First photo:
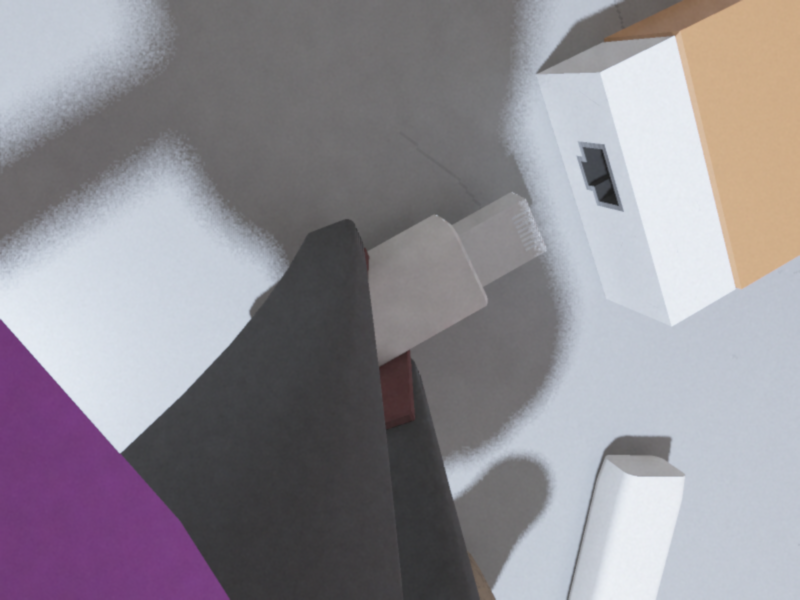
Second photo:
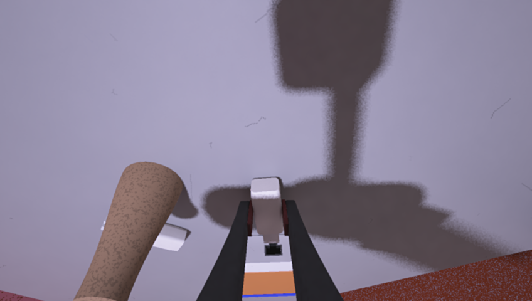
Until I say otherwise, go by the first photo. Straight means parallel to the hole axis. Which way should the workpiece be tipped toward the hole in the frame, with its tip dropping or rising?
dropping
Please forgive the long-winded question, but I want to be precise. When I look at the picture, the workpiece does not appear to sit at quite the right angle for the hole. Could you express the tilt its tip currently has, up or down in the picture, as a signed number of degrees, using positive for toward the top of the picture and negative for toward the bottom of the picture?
+2°
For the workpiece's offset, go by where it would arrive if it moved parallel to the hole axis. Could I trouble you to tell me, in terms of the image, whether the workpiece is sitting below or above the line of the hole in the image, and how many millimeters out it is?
Below, 1.2 mm
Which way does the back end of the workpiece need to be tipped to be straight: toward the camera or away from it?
The back end needs to be tipped toward the camera.
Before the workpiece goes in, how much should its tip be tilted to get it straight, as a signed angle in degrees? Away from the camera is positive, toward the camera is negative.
+7°
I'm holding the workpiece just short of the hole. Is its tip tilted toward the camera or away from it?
Toward the camera.
